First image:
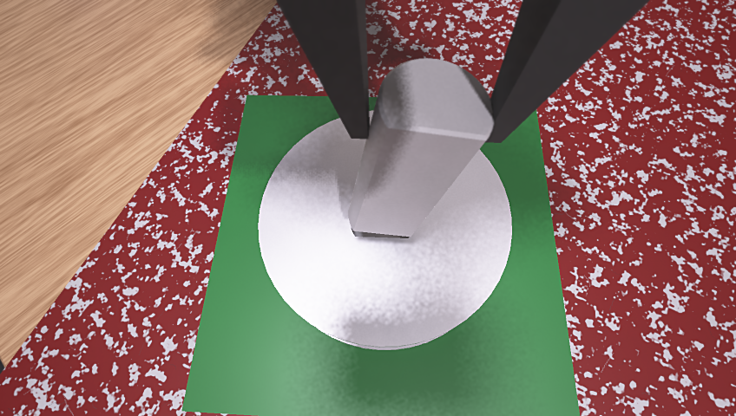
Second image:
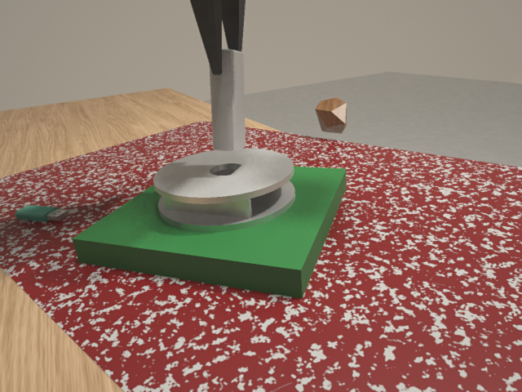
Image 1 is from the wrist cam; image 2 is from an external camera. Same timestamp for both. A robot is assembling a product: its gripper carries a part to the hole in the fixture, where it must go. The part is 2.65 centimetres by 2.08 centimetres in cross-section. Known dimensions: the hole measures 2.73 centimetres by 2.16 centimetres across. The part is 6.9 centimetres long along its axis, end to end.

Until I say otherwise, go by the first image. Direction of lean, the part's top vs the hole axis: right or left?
right
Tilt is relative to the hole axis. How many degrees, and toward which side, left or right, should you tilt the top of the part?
10.1 degrees, left
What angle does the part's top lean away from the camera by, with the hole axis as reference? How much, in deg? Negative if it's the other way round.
-0.5
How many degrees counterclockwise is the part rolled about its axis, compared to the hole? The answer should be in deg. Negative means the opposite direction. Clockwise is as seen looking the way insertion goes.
-0.5
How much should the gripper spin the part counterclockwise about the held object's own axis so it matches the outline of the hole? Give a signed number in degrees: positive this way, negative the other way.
0.5
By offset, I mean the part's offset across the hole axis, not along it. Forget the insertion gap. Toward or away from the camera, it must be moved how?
Away from the camera
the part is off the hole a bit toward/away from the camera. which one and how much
toward, 5 mm
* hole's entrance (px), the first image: (382, 219)
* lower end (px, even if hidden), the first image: (382, 215)
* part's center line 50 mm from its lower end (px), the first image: (416, 148)
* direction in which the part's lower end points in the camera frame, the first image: [-0.14, 0.38, 0.92]
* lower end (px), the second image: (230, 148)
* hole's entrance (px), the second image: (227, 169)
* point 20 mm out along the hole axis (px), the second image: (224, 144)
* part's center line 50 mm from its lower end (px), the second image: (228, 79)
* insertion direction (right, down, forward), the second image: [0.07, 0.92, 0.39]
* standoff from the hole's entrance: 16 mm
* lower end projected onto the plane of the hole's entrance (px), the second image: (233, 169)
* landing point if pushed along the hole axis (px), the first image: (382, 230)
